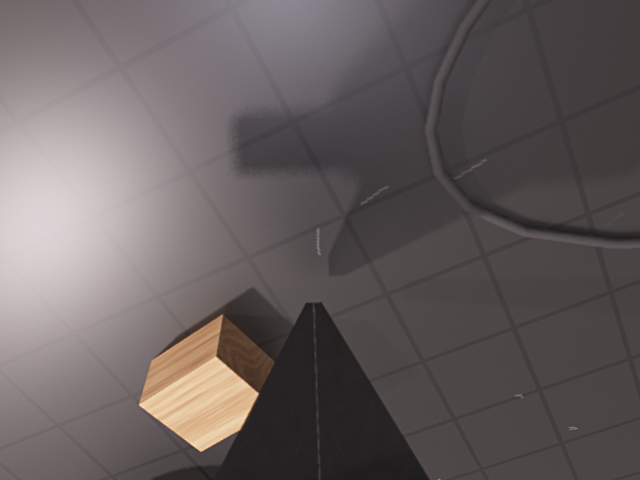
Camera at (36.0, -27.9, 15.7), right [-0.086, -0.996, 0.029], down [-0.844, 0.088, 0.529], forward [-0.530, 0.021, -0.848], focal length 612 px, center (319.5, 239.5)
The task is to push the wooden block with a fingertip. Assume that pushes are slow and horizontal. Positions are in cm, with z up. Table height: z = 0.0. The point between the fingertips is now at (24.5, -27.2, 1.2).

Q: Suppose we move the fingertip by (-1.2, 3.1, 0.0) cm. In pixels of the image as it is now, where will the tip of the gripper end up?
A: (216, 349)

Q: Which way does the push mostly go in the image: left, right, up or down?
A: left

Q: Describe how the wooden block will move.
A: It slides, and turns counterclockwise by about 15° (seen from above).

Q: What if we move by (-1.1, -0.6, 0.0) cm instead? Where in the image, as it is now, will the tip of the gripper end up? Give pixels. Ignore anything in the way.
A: (336, 335)

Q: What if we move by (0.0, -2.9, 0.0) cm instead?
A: (410, 302)

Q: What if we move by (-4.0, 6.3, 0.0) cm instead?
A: (138, 419)
